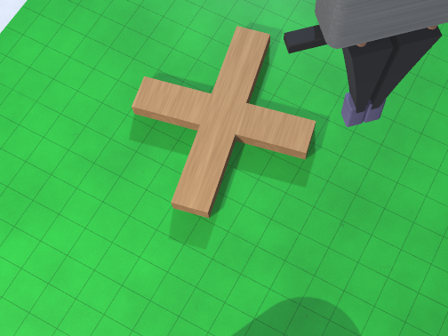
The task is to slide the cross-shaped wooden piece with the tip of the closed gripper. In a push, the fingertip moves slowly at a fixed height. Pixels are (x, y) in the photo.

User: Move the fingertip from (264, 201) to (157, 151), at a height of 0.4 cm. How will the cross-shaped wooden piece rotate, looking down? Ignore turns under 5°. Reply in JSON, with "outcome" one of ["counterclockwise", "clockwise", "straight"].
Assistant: {"outcome": "clockwise"}
